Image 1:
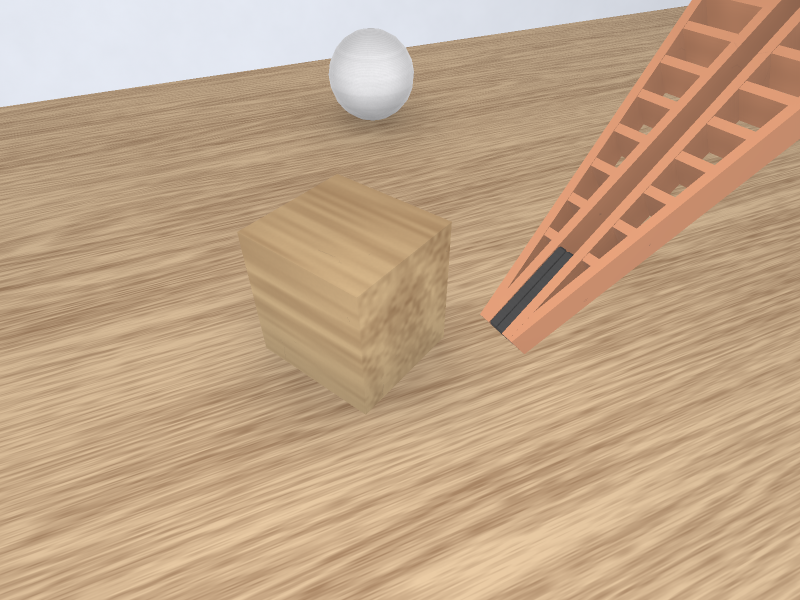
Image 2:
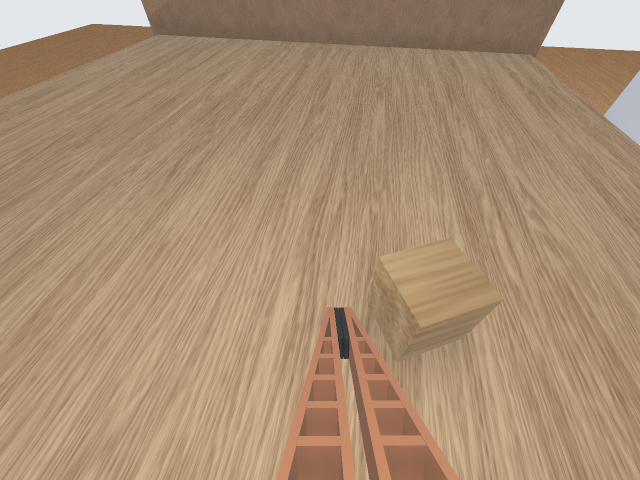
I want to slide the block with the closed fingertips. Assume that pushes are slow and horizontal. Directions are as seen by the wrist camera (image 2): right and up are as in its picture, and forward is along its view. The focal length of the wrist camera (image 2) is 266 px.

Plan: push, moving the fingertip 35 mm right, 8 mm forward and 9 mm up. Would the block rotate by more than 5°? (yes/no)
no

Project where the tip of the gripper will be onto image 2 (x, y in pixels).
(404, 295)

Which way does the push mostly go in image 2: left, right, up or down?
right

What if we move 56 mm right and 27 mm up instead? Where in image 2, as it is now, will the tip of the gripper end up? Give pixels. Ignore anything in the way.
(453, 260)

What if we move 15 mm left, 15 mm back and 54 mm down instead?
(306, 451)
